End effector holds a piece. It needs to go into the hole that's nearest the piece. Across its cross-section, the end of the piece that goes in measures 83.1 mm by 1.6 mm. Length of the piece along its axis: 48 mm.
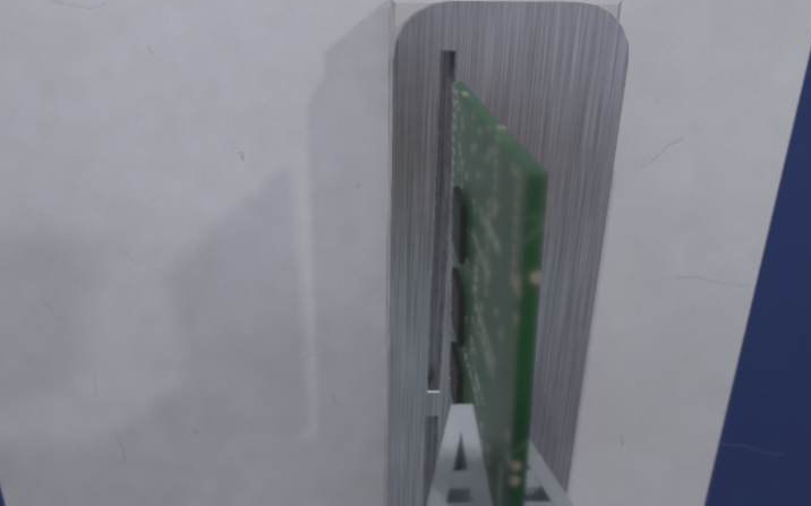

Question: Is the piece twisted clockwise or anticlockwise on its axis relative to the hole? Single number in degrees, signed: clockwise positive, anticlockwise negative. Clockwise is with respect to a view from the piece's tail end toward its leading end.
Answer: -2
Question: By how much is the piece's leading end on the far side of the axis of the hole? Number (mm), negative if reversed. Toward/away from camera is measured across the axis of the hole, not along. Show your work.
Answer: Leading end at (453, 304), hole at (440, 239)
Gap along the axis ≈ 24.4 mm
Pushed straight in, it lands at (440, 246)
Its miss has a component of 7.2 px further from the camera
Scale that way ≈ 3.97 px/mm
Offset = 7.2 / 3.97 = 1.8 mm
=> 1.8
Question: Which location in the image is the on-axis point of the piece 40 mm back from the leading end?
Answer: (497, 491)
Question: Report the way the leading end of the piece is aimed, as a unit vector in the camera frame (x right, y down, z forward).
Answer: [0.00, -0.30, 0.95]
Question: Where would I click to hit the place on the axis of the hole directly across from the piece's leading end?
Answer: (453, 295)
